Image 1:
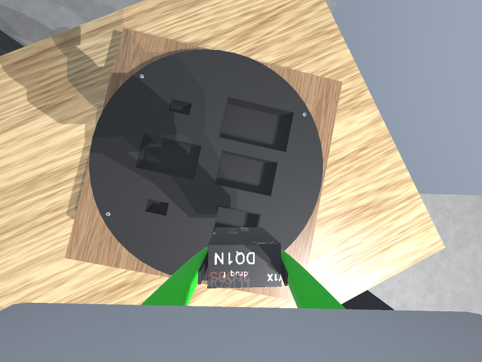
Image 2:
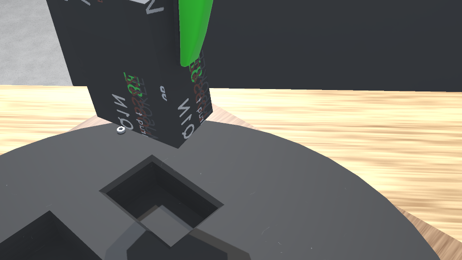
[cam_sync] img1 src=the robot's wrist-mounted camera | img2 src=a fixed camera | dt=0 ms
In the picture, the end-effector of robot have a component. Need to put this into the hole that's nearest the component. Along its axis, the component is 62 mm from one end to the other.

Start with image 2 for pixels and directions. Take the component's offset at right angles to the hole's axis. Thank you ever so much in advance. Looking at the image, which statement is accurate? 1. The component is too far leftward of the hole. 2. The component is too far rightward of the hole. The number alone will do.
2

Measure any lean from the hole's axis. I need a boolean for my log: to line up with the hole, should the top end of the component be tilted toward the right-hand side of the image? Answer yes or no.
yes

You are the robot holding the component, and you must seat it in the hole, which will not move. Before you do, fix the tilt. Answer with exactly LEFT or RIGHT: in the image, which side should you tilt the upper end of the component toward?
RIGHT

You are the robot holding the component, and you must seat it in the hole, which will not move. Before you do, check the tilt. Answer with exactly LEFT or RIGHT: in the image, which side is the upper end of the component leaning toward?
LEFT

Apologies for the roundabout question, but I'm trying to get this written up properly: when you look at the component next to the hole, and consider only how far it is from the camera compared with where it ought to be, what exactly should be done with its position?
Move it closer to the camera

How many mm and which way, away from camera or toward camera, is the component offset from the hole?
6.5 mm away from the camera.

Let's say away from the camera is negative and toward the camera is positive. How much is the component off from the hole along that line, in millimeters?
-6.5 mm

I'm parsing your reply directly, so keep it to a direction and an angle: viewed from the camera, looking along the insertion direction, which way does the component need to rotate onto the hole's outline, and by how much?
clockwise 11°

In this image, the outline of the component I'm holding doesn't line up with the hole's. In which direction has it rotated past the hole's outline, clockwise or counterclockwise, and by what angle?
Counterclockwise, 11°.
